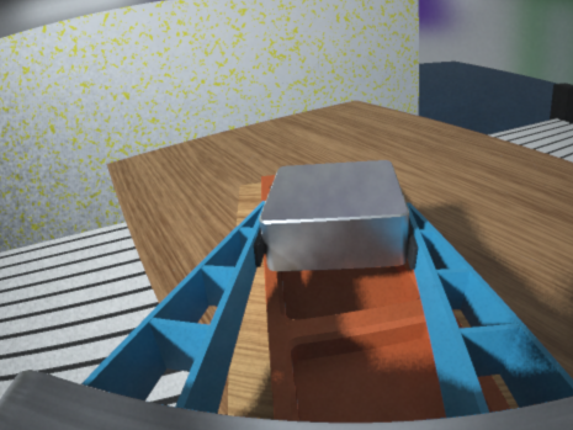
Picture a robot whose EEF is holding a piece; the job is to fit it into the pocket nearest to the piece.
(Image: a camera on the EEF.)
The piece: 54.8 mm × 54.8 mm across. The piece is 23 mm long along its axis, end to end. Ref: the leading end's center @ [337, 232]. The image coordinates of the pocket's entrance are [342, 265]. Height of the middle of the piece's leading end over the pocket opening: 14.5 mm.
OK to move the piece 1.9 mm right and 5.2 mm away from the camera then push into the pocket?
Not yet. That move goes the wrong way. Twist the piece 11.1° counterclockwise, as seen from its top. Move the piece 1.9 mm right and 5.2 mm towards the camera. Then guide it straight in.
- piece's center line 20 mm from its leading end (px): [334, 192]
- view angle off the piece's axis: 58.4°
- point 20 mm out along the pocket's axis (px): [341, 228]
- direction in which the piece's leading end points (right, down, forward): [0.08, 0.92, 0.39]
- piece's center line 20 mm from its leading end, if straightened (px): [335, 192]
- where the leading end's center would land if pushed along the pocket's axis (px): [338, 259]
